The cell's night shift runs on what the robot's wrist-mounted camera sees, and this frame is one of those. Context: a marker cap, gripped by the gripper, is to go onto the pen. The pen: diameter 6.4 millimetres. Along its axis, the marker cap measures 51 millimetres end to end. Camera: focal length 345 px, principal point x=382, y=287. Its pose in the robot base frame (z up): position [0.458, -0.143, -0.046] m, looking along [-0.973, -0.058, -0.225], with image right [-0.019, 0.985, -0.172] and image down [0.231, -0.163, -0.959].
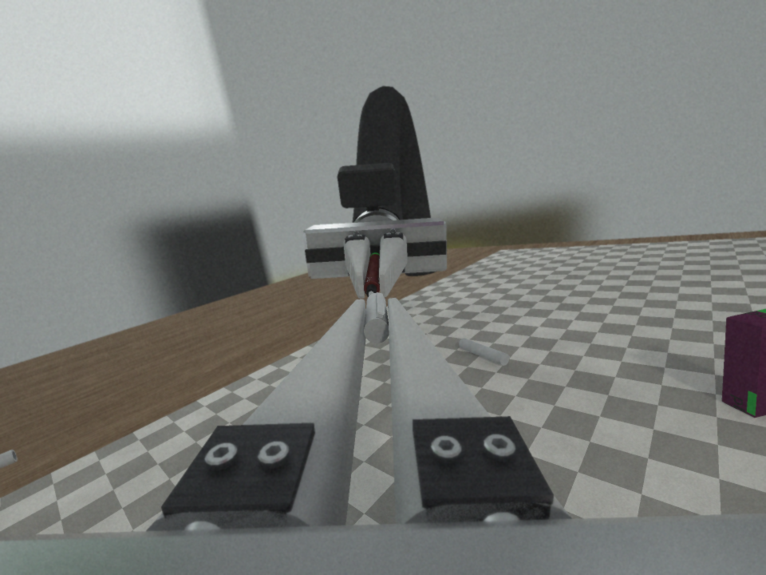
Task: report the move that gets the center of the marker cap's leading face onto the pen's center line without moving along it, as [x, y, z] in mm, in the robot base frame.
[0.0, -3.5, -0.7]
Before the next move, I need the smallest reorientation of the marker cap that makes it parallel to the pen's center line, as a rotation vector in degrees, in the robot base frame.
[0, 5, -2]
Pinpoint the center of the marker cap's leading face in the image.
x=376, y=301
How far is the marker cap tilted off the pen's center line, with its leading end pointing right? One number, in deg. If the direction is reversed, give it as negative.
-1
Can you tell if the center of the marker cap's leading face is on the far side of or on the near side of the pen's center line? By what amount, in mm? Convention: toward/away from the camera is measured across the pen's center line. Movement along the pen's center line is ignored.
1.5 mm to the near side
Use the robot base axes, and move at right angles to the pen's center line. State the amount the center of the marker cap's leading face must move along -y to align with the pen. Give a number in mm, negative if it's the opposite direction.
3.5
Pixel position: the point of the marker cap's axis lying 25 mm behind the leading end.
x=376, y=314
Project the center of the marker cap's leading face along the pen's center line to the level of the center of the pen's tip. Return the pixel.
x=376, y=295
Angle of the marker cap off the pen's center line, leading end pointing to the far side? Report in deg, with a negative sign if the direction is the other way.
6
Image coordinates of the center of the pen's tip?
x=370, y=297
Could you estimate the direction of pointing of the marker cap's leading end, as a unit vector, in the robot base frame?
[-1.00, -0.05, -0.04]
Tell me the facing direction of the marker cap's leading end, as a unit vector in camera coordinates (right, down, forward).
[-0.02, -0.18, 0.98]
